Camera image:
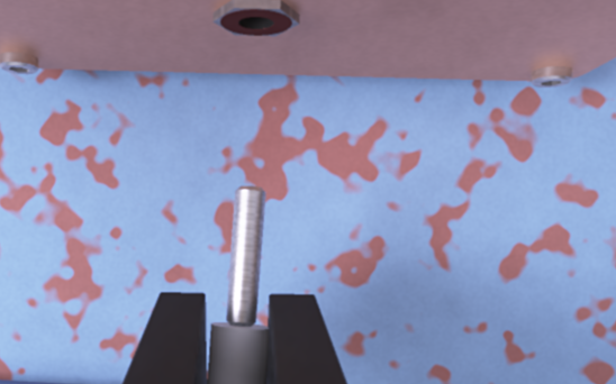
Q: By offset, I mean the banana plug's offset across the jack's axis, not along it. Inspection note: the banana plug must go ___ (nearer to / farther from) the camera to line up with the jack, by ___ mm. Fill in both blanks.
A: Nearer to, 3.0 mm

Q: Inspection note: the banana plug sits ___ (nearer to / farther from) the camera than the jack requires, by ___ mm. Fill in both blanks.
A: Farther from, 3.0 mm

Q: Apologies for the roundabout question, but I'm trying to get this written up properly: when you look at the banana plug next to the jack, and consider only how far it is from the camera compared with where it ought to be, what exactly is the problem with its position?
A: It's too far from the camera

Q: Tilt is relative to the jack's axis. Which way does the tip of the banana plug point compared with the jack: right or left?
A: Right

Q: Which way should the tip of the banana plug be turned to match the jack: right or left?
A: Left

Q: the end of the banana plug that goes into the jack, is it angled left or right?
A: right
